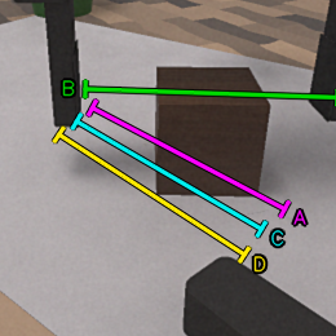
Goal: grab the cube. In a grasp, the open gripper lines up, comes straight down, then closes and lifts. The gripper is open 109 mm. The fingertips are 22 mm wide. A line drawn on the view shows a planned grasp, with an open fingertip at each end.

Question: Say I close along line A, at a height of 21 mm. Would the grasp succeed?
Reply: No.
